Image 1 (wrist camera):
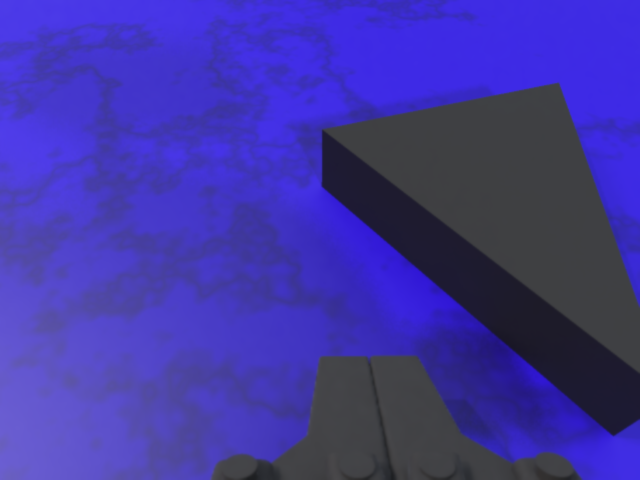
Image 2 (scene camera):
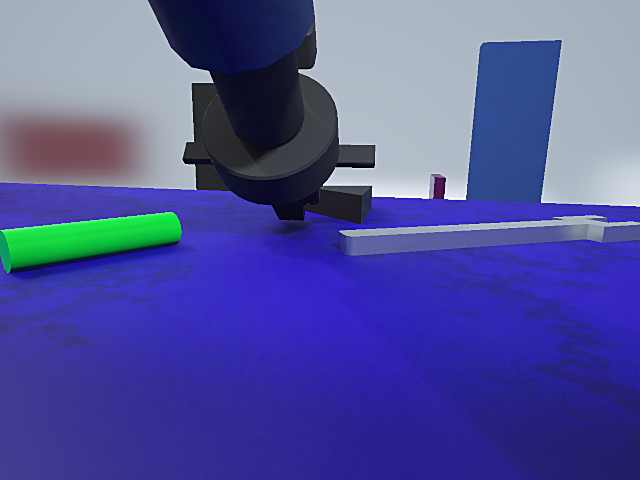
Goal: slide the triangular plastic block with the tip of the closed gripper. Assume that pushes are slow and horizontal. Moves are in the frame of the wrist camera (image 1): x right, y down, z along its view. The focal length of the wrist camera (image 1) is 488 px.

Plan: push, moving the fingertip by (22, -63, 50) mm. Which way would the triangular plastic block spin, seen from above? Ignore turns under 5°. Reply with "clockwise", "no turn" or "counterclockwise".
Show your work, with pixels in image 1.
The push goes from (367, 403) to (424, 143).
In image 1, it goes mostly up.
The center of mass is at (487, 204).
The push's line passes left of the center of mass.
Pushing up, left of the center of mass, turns it clockwise.
Answer: clockwise
